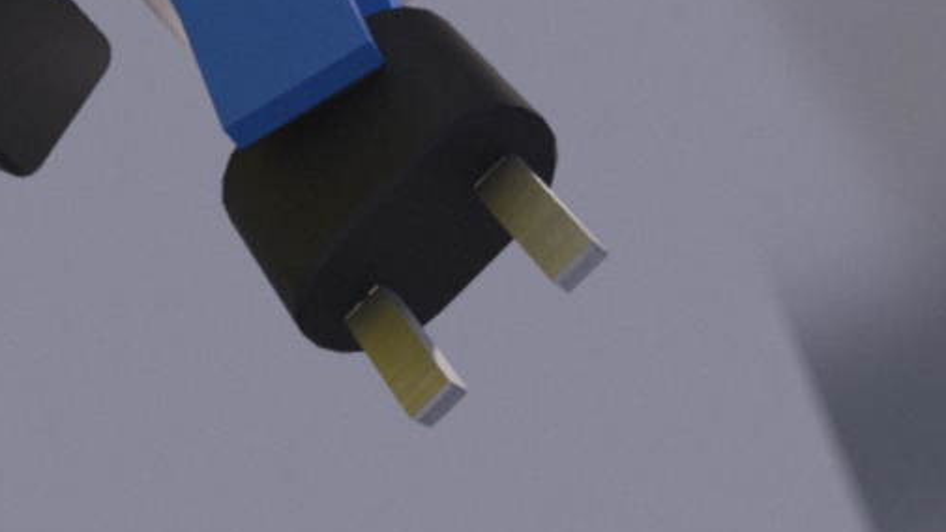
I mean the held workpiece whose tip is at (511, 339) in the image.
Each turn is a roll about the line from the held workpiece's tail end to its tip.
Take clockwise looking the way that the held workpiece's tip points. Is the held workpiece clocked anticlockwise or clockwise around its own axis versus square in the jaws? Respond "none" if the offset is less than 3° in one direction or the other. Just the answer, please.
Clockwise

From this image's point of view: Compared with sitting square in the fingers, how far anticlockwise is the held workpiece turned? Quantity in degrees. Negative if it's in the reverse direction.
+11.5

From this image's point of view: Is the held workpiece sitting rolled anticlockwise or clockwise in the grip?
Anticlockwise

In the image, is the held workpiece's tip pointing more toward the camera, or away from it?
Toward

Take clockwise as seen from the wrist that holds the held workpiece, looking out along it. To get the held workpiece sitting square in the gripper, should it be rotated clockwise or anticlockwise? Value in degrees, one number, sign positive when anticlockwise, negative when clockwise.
+11.5
